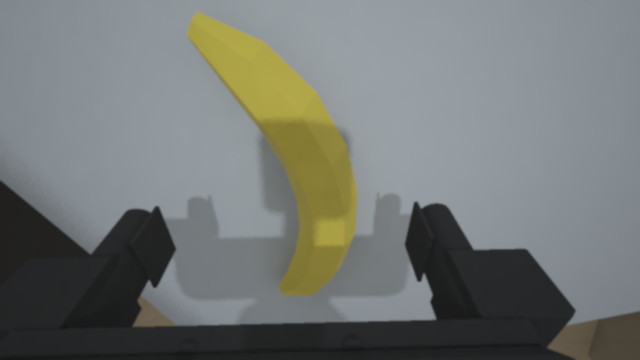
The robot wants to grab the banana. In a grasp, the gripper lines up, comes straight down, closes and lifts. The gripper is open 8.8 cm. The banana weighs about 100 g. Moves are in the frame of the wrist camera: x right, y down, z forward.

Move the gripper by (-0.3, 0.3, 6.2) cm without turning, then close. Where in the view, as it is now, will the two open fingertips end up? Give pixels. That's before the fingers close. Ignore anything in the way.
(219, 215) and (371, 212)

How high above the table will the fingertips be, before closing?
1.1 cm

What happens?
It's held firmly, and lifts cleanly.
